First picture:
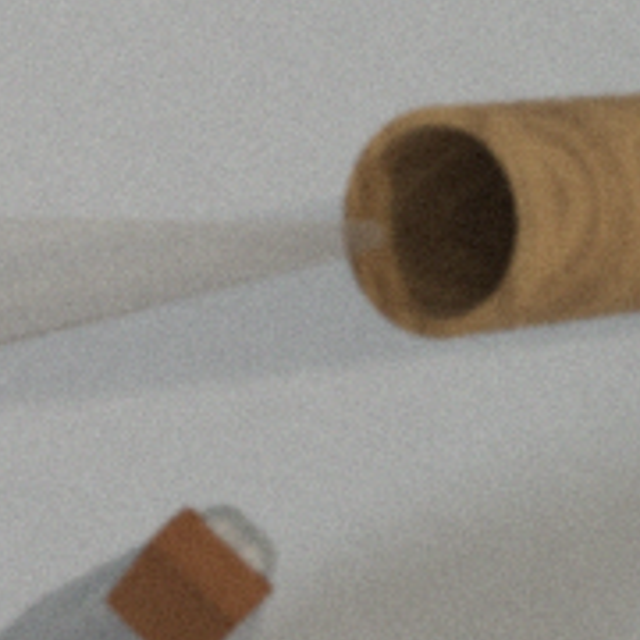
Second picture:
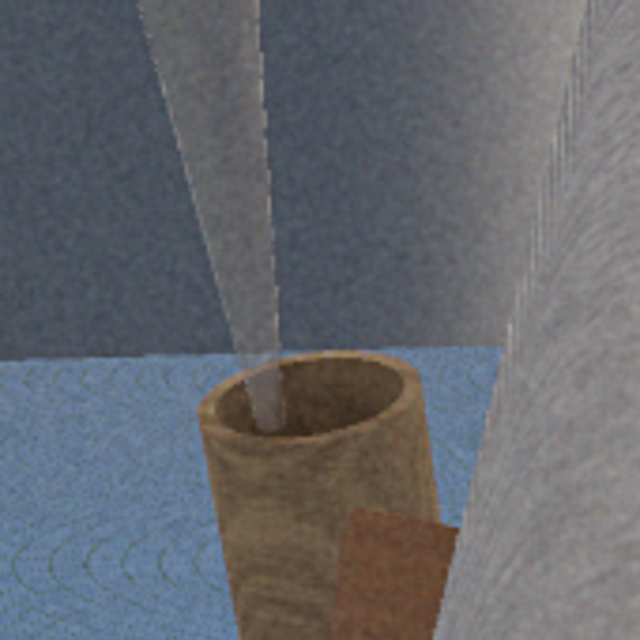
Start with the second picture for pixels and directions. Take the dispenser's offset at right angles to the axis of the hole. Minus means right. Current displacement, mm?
3.5 mm
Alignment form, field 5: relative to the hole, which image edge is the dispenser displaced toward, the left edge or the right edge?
Left edge
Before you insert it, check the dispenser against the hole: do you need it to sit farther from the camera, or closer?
Farther
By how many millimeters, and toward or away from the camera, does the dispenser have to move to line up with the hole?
4.8 mm away from the camera.
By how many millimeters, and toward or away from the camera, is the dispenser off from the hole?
4.8 mm toward the camera.
